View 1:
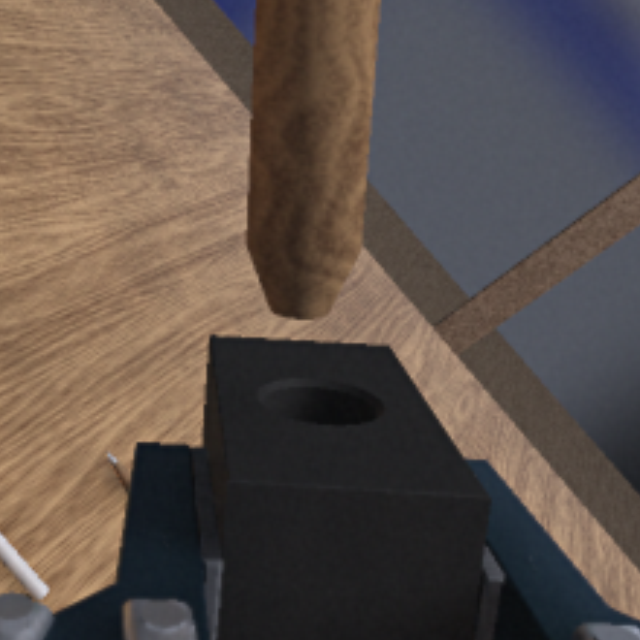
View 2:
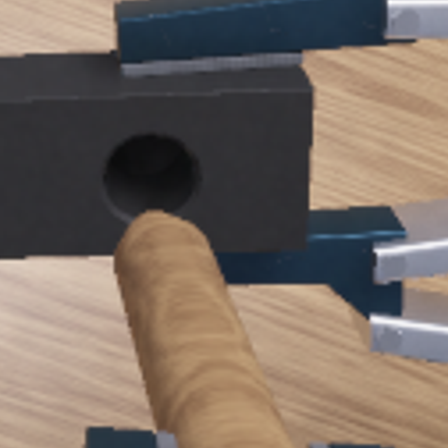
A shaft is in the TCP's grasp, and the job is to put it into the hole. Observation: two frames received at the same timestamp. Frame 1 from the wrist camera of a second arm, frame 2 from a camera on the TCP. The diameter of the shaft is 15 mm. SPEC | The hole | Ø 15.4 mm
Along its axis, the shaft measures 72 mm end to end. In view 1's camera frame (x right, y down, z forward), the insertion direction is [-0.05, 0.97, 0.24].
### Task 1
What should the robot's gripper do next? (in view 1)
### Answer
Swing the shaft's tail end 5° further from the camera, pivoting on its tip. Shift the shaft 3.9 mm to the right. Then push it straight in.
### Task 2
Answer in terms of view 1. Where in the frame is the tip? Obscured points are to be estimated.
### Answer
(299, 308)
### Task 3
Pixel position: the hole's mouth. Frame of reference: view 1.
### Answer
(320, 400)
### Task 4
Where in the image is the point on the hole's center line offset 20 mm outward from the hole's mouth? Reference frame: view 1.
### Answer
(334, 258)
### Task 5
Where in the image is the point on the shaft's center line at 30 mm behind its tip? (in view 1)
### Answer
(312, 84)
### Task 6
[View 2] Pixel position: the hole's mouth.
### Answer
(150, 180)
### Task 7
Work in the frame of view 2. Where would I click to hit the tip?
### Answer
(152, 233)
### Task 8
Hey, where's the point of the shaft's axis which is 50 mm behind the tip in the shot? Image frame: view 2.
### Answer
(216, 421)
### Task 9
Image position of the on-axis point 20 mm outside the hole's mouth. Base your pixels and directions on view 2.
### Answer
(159, 230)
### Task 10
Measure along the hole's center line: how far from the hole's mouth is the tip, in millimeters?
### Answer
12.7 mm
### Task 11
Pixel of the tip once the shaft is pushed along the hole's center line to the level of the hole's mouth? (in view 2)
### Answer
(147, 201)
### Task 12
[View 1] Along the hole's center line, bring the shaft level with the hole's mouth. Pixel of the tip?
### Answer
(291, 397)
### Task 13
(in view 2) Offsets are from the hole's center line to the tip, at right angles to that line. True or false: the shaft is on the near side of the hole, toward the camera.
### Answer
False
